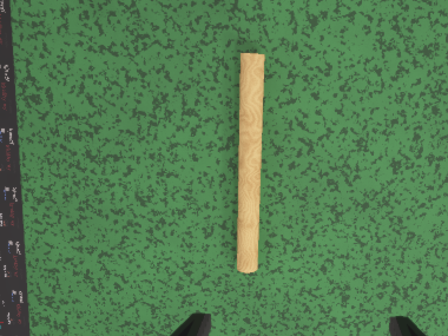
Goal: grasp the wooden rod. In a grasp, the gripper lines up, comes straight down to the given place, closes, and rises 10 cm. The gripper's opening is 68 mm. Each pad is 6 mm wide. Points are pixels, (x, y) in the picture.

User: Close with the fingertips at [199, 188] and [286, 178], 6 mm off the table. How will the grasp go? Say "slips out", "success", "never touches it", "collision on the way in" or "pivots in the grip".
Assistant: success
